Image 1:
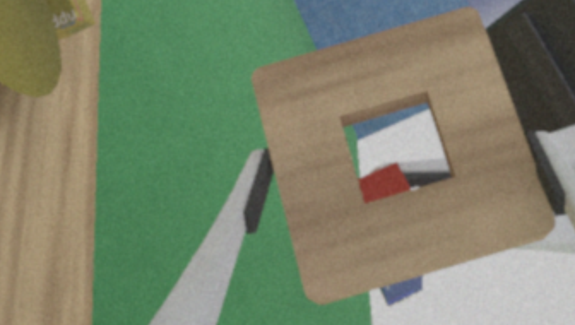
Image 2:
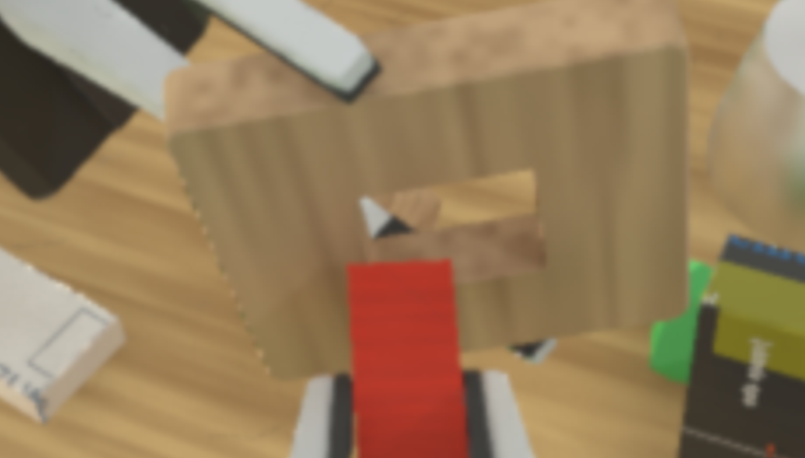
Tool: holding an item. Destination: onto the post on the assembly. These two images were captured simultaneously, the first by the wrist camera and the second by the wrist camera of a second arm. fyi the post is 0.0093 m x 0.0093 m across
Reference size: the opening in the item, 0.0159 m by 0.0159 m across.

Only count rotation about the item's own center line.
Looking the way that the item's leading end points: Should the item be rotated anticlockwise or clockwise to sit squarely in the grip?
Clockwise
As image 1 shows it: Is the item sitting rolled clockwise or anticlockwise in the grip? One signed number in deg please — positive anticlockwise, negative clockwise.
+13
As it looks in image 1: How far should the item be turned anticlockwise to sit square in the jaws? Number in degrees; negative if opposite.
-13
